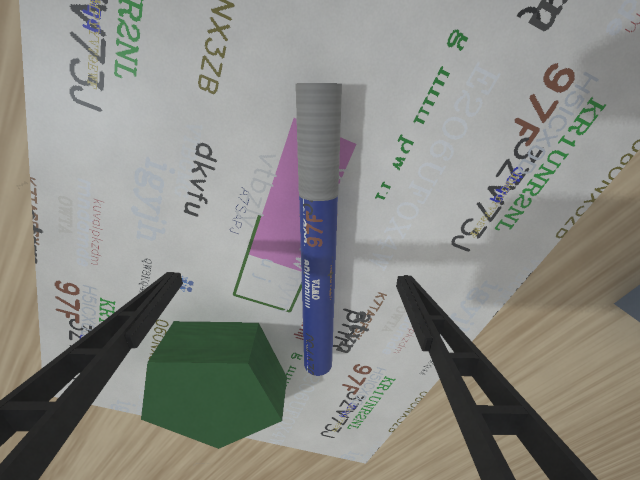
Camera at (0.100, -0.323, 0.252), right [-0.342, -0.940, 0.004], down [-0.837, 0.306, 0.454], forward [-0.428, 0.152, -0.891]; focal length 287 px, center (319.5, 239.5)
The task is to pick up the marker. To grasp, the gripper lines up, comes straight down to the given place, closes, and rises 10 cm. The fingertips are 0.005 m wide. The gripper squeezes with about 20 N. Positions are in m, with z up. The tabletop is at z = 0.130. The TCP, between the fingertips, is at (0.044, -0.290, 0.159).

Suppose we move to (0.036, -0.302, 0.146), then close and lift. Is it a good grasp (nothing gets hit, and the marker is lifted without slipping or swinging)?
No

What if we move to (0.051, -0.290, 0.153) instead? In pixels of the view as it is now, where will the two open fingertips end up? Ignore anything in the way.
(178, 253) and (388, 256)
